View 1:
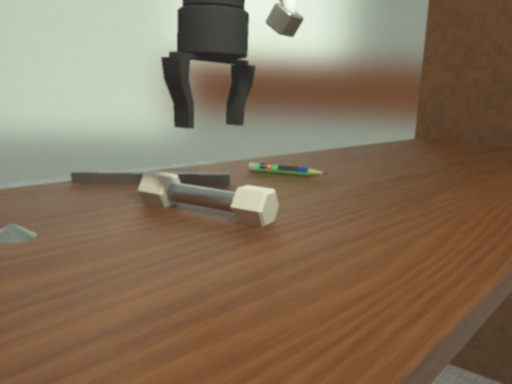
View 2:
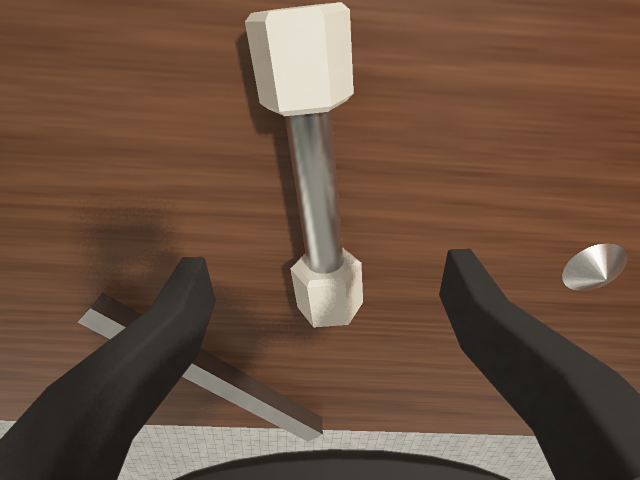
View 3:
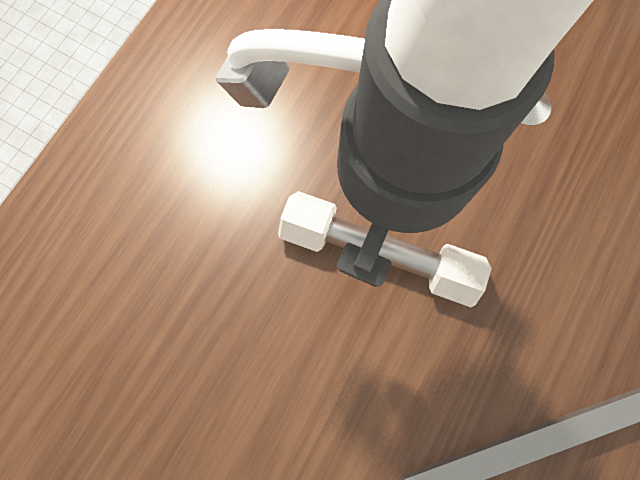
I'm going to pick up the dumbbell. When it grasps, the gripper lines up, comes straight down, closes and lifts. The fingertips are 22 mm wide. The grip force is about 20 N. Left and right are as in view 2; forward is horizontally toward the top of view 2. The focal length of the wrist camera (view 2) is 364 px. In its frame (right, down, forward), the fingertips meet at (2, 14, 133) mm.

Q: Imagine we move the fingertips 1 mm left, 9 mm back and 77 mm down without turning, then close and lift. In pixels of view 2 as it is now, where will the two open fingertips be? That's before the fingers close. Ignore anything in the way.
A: (244, 203) and (397, 198)

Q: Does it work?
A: No.

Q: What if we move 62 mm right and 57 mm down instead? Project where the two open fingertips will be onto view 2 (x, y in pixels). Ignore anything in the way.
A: (362, 205) and (534, 200)

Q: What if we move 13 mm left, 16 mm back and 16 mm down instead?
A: (194, 285) and (394, 280)

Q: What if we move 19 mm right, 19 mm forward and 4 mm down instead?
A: (258, 230) and (504, 223)
